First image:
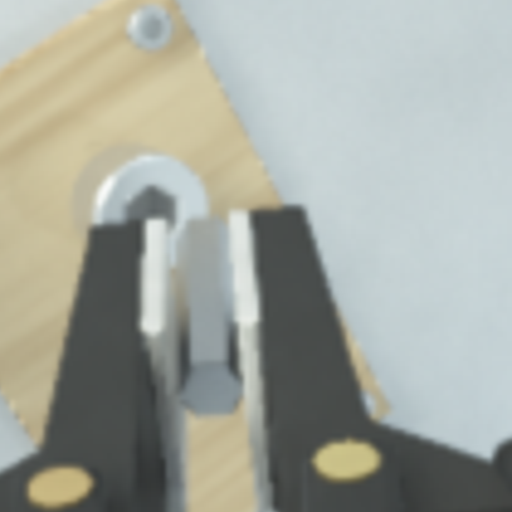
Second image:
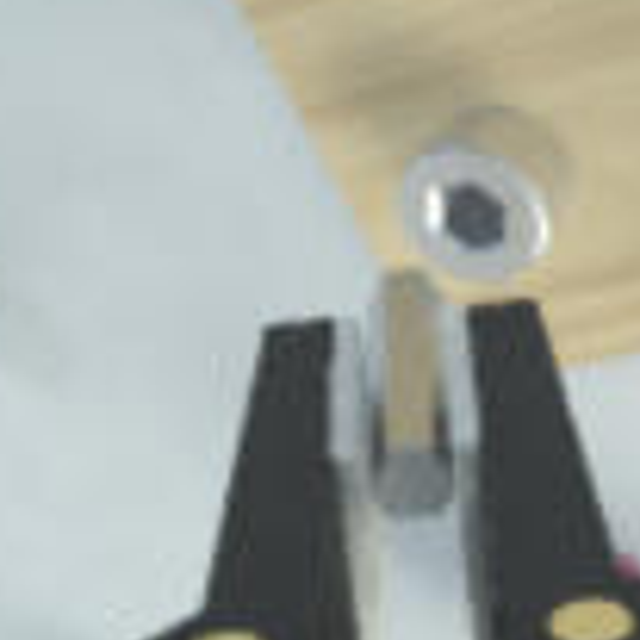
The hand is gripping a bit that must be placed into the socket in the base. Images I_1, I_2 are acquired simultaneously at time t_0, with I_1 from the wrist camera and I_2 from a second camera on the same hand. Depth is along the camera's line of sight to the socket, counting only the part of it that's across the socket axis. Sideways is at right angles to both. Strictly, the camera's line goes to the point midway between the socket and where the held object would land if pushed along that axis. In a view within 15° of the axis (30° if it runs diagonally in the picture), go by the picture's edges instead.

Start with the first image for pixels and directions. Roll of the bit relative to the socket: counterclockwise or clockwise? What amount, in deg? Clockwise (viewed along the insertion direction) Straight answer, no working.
21 deg clockwise

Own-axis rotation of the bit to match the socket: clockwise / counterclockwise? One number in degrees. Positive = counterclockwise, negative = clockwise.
21

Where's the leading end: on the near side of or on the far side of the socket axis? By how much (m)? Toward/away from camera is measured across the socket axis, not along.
0.0003 m to the far side

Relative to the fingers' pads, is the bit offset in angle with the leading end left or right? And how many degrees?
0 deg

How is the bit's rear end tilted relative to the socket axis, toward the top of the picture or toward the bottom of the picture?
Down

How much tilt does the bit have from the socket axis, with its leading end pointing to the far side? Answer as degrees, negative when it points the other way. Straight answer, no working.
14

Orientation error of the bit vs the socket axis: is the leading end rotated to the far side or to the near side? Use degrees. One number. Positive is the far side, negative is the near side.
14
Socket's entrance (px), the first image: [153, 216]
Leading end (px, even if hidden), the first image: [205, 239]
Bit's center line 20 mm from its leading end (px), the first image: [208, 318]
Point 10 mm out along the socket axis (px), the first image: [184, 233]
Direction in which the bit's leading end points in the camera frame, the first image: [-0.05, -0.43, 0.90]
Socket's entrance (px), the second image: [468, 218]
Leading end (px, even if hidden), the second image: [406, 298]
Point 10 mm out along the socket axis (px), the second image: [431, 270]
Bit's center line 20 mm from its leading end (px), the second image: [409, 394]
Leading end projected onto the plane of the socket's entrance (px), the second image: [463, 220]
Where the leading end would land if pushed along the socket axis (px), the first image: [157, 213]
